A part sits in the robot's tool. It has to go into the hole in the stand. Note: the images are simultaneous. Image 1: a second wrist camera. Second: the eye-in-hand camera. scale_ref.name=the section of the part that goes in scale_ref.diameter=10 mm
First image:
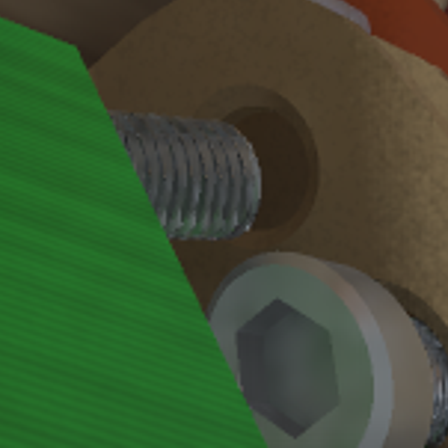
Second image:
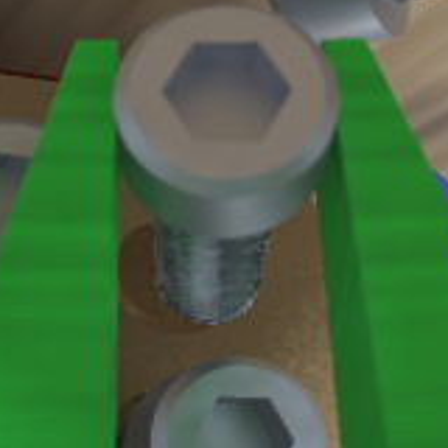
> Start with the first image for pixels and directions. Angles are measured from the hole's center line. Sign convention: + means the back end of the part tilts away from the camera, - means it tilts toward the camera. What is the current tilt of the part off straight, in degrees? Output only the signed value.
+16
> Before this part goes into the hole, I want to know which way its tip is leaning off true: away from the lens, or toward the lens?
Toward the lens
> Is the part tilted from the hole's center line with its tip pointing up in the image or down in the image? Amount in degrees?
9° up
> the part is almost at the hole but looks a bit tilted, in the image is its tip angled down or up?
its tip is angled up.
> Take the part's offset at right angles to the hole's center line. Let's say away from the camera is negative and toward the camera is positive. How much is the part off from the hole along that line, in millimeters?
+3 mm
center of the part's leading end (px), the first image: (223, 179)
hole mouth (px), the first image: (247, 163)
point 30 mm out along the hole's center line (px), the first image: (78, 107)
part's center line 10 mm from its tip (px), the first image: (140, 174)
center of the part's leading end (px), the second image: (207, 277)
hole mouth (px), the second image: (175, 264)
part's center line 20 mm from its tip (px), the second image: (215, 200)
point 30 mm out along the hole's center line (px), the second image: (293, 186)
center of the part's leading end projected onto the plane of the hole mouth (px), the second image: (177, 295)
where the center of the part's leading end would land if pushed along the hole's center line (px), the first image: (267, 193)
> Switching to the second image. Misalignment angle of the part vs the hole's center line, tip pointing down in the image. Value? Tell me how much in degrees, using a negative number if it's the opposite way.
6
